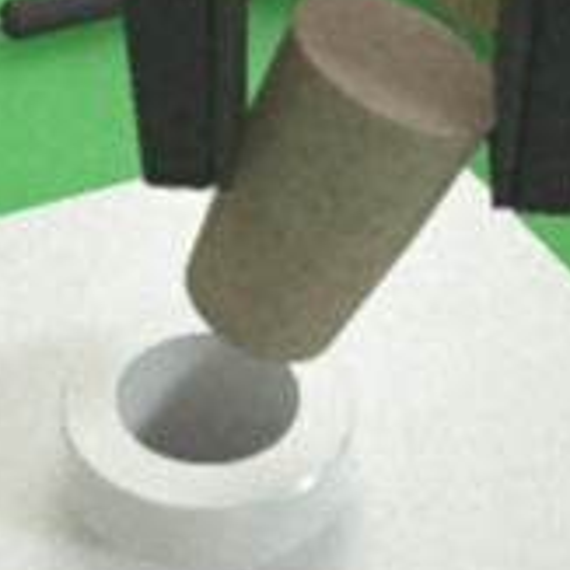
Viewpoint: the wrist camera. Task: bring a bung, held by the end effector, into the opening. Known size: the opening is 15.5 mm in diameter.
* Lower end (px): (260, 299)
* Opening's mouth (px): (208, 395)
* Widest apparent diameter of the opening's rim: 187 px
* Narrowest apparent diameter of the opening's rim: 134 px
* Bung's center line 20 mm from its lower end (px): (371, 106)
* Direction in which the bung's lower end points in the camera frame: [-0.38, 0.77, 0.51]
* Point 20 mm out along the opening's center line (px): (207, 202)
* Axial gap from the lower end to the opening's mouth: 1.23 cm
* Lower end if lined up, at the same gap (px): (207, 280)
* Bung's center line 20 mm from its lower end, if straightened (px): (264, 83)

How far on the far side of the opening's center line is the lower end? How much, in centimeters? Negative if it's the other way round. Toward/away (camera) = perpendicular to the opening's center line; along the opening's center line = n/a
-0.22

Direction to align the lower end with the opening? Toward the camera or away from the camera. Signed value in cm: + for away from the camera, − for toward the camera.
0.22

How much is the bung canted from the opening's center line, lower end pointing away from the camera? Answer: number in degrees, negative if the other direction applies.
1.8

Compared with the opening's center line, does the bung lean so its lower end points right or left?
Left

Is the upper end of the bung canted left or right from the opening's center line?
Right
